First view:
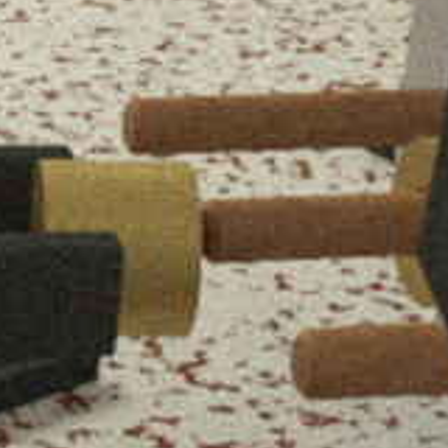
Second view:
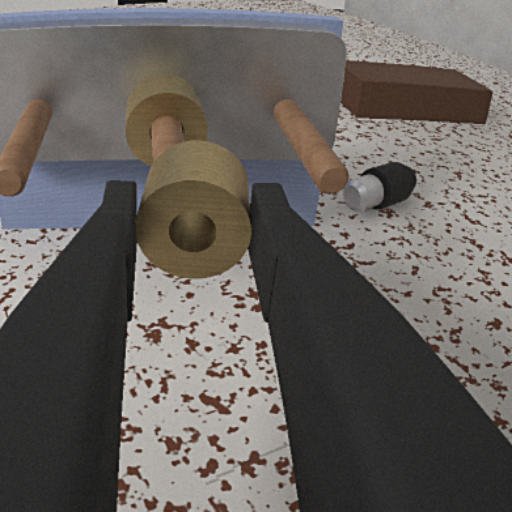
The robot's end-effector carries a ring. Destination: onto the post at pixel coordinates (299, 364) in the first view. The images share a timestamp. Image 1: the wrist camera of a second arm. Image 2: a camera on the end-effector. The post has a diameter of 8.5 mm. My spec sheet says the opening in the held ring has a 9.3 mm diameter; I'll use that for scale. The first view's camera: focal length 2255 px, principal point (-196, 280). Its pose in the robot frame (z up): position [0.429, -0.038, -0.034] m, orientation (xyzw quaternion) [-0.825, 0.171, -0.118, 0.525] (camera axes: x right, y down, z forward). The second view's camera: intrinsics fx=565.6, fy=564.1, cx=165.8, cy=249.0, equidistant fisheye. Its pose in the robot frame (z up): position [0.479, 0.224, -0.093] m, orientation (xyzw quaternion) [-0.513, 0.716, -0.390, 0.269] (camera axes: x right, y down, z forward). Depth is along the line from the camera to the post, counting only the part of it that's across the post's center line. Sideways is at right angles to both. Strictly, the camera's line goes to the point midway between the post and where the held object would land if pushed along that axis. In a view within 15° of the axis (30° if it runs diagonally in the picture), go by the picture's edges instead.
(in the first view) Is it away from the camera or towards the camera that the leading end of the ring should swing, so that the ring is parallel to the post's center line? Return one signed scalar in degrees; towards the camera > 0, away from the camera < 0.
-8
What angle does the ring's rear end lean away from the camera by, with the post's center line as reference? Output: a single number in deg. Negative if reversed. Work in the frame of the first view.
+8
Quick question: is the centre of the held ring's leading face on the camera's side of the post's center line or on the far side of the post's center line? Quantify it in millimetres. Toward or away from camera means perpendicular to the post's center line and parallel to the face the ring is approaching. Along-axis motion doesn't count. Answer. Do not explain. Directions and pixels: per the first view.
29.3 mm to the far side
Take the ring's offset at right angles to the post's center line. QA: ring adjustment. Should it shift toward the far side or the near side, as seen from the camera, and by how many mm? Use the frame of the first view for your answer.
Near side, 29.3 mm
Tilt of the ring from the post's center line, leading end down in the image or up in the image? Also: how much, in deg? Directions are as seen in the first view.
3° down
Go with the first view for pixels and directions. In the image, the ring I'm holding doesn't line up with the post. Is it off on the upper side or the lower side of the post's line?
upper
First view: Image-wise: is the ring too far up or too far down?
Too far up
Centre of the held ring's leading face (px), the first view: (188, 249)
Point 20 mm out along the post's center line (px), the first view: (129, 372)
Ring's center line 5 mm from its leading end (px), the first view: (148, 249)
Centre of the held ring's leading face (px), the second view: (197, 186)
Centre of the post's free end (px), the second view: (333, 180)
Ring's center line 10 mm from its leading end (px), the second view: (195, 208)
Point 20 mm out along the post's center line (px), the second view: (361, 224)
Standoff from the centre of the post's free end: 3.6 mm
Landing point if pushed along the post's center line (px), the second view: (196, 179)
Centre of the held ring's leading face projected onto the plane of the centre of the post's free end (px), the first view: (215, 248)
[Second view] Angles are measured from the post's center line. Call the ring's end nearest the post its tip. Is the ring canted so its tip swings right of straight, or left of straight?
Right
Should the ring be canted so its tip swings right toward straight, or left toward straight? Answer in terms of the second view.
Left
